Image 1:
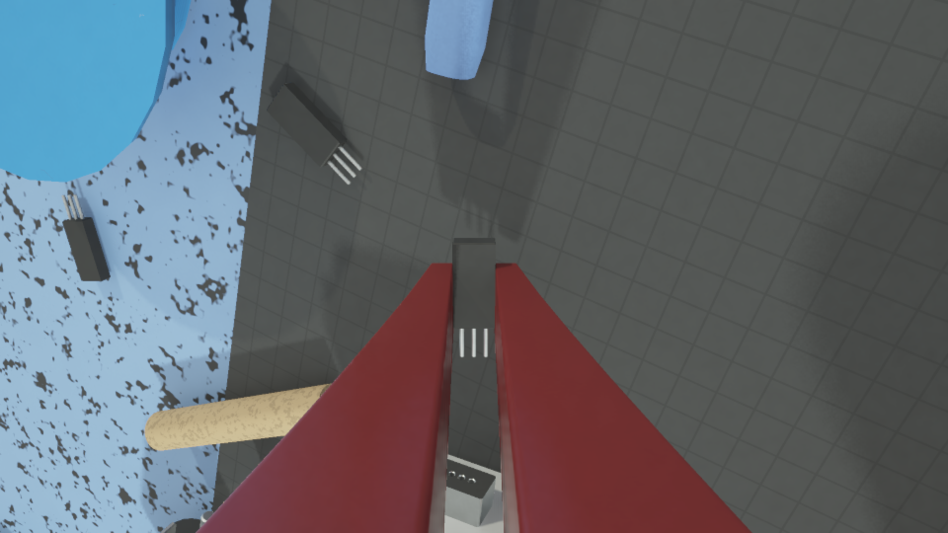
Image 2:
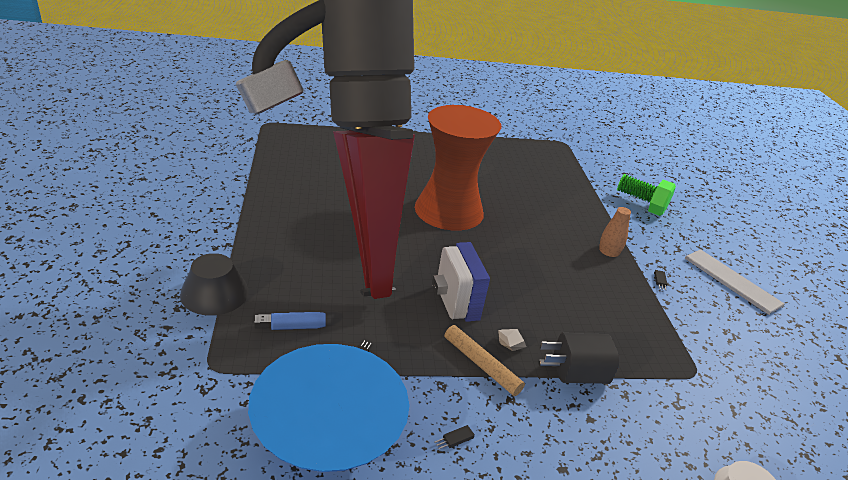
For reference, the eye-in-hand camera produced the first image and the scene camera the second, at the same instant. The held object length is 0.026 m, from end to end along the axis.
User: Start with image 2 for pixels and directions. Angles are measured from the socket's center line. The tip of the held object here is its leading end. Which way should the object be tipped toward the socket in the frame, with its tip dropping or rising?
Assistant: dropping
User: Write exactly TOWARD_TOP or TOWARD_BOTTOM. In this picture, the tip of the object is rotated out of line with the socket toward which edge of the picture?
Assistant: TOWARD_TOP
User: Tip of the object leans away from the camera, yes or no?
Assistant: Yes
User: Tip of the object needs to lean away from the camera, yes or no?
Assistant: No
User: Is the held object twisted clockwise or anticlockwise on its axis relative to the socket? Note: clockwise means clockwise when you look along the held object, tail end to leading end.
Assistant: anticlockwise
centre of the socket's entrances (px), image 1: [461, 477]
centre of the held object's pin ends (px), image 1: [474, 355]
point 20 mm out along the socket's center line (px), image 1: [469, 405]
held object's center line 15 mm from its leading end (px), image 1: [474, 291]
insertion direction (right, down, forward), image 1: [-0.09, 0.91, 0.41]
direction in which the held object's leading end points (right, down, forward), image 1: [0.00, 0.93, 0.38]
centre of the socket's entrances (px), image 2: [435, 285]
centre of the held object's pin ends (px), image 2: [394, 288]
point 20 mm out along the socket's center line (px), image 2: [410, 287]
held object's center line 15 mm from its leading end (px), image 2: [376, 290]
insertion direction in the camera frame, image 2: [0.96, -0.06, 0.27]
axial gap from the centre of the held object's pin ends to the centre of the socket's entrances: 33.0 mm
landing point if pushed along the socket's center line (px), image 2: [435, 284]
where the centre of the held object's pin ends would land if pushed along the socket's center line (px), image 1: [461, 477]
